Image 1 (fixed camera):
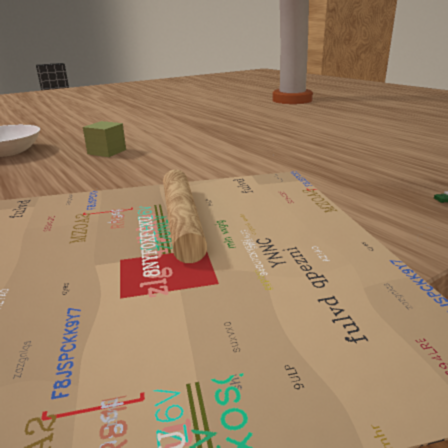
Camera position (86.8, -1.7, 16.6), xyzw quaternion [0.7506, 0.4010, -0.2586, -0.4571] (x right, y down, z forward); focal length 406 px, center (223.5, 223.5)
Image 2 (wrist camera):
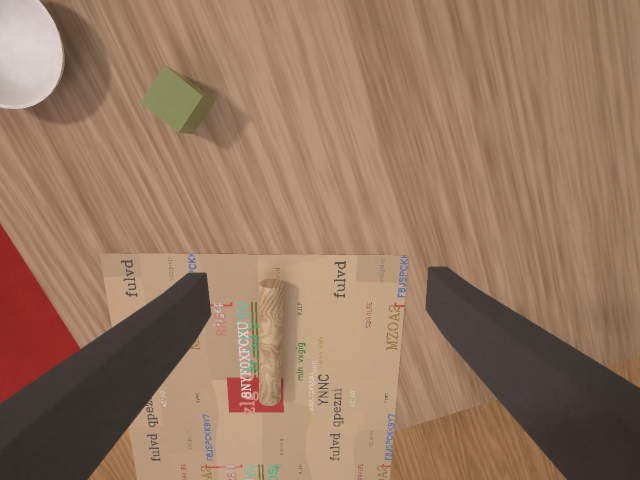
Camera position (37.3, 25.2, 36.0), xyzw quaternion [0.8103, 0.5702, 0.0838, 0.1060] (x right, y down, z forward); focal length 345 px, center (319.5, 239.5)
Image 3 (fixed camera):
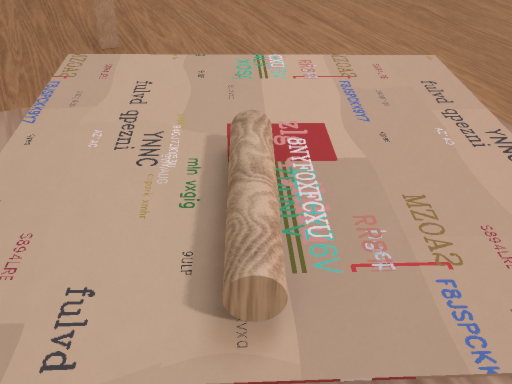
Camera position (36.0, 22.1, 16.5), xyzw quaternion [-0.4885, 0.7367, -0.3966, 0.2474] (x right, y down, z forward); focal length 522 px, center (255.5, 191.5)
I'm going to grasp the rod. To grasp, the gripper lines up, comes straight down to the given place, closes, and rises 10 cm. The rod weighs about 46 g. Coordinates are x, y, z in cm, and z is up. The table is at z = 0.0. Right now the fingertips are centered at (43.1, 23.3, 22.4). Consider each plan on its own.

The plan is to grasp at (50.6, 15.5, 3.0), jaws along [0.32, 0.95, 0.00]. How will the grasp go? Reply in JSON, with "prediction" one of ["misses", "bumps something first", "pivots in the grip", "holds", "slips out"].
{"prediction": "misses"}

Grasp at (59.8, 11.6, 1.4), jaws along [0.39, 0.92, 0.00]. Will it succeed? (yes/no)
yes

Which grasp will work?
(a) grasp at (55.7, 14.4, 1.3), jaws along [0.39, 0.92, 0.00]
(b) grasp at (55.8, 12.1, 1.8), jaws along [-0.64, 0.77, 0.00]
(a)

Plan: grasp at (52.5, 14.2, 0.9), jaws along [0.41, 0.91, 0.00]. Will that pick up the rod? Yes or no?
Yes

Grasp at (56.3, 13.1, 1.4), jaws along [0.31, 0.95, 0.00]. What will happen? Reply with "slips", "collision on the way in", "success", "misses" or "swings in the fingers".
success

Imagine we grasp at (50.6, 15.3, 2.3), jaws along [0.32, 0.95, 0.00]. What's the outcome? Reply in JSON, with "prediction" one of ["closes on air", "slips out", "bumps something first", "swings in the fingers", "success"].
{"prediction": "slips out"}

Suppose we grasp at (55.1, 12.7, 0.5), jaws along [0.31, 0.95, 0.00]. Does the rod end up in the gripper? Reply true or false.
true
